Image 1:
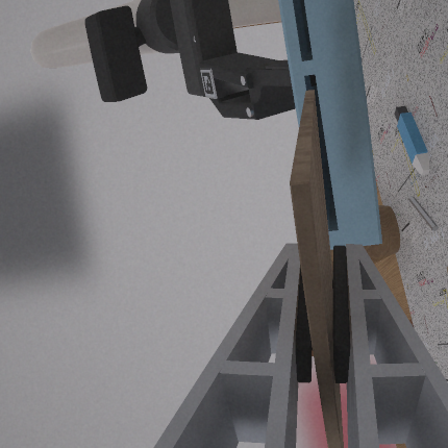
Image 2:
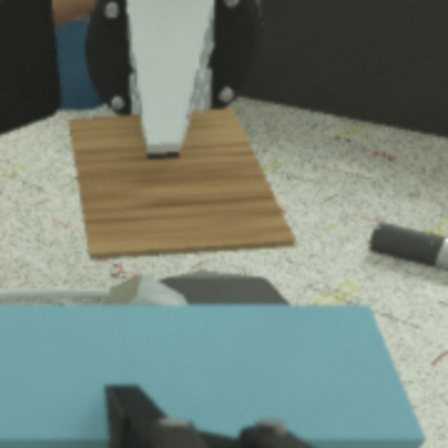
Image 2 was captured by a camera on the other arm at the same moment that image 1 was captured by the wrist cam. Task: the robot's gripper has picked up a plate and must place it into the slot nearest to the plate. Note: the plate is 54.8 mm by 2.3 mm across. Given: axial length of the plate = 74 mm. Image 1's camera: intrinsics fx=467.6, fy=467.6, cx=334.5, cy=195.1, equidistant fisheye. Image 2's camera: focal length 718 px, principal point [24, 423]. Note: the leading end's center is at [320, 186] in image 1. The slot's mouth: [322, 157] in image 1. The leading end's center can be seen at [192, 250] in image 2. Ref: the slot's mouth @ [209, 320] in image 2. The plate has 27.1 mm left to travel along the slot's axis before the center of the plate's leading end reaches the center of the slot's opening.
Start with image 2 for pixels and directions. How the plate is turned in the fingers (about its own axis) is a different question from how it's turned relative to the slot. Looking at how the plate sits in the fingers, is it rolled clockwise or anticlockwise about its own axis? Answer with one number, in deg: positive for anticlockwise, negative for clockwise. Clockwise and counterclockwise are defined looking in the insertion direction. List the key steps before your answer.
Across its leading end, its midline runs from [90, 257] to [294, 244]
Square in the fingers, that would run from [90, 266] to [296, 234]
So it's rolled about 6° anticlockwise
=> 6

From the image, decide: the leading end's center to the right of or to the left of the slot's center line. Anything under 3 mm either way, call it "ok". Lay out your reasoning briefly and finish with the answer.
Leading end at [192, 250], slot at [209, 320]
Gap along the axis ≈ 27.1 mm
Pushed straight in, it lands at [208, 321]
Its miss has a component of 2.0 px to the left
Scale that way ≈ 4.25 px/mm
Offset = 2.0 / 4.25 = 0.5 mm
=> ok

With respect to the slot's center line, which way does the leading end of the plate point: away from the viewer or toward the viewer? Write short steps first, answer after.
Leading end at [192, 250]
30 mm back along its center line: [173, 189]
If it were straight, that would be at [177, 184]
The difference has a component of 3.0 px away from the viewer
At about 2.86 px/mm, that's 3.0 / 2.86 = 1.0 mm
Its tail end leans asin(1.0 / 30) = 2° that way, so its leading end points toward the viewer
=> Toward

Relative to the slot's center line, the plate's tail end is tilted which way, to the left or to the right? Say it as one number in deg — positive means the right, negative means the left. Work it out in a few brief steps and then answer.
Leading end at [192, 250]
30 mm back along its center line: [173, 189]
If it were straight, that would be at [177, 184]
The difference has a component of 5.6 px to the left
At about 3.54 px/mm, that's 5.6 / 3.54 = 1.6 mm
Its tail end leans asin(1.6 / 30) = 3° that way, so its leading end points to the right
=> -3

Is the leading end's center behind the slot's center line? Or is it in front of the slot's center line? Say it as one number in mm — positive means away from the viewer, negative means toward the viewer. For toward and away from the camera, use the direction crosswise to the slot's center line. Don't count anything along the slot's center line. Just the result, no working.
0.2

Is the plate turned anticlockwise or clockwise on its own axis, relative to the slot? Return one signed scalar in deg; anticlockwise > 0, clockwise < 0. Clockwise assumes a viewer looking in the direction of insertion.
-3

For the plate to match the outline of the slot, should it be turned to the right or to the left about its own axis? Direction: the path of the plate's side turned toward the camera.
Right

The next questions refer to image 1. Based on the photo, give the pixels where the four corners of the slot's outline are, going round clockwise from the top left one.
[304, 75], [315, 74], [338, 230], [328, 231]

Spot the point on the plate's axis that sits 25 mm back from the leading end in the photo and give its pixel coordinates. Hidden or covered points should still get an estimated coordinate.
[320, 223]

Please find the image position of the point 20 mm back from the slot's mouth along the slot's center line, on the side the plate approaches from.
[319, 179]

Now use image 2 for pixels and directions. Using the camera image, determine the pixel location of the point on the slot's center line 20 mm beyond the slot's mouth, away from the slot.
[197, 266]

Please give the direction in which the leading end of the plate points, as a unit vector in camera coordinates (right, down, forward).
[0.04, 0.76, -0.65]

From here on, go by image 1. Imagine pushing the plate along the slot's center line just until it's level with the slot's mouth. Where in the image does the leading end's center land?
[323, 156]

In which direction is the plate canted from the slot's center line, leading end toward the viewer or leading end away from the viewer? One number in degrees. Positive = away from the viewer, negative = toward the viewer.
3

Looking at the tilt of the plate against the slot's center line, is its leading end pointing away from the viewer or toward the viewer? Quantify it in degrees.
3° away
